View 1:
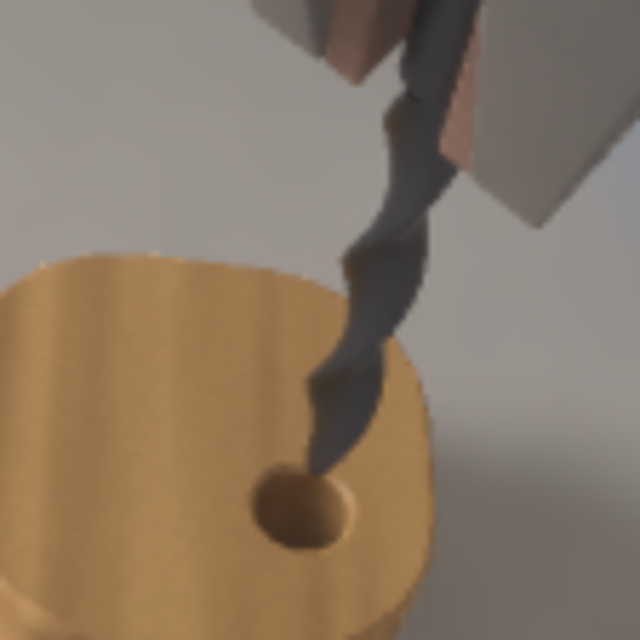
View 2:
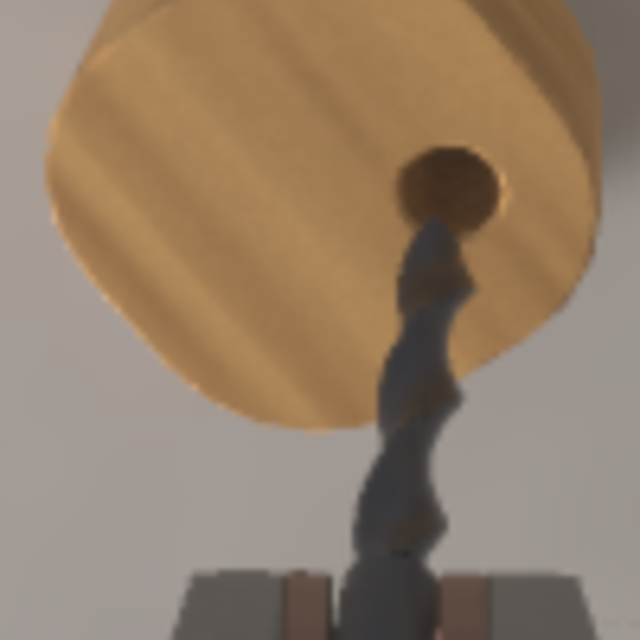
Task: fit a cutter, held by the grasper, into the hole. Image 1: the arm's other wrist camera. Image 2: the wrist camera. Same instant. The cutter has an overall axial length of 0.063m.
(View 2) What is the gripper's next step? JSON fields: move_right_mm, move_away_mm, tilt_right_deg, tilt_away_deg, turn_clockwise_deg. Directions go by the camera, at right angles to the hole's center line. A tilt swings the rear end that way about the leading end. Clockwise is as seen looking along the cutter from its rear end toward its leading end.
{"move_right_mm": 0.0, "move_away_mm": -0.2, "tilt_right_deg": 1, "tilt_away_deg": -1, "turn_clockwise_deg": 0}
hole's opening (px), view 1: (302, 506)
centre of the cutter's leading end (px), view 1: (323, 447)
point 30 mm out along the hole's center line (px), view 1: (407, 226)
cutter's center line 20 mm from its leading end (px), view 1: (386, 256)
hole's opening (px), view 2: (450, 194)
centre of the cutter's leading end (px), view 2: (443, 250)
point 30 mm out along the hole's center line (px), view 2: (419, 439)
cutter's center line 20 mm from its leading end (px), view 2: (416, 425)
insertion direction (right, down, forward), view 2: [0.05, -0.27, 0.96]
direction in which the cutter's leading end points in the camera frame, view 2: [0.07, -0.29, 0.95]
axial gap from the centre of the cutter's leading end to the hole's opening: 7.5 mm
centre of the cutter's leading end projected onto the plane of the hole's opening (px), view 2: (450, 196)
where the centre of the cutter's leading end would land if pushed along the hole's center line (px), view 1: (301, 508)

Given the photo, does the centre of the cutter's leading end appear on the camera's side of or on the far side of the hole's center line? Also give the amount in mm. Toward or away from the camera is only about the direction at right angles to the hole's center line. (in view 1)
0.2 mm to the camera's side
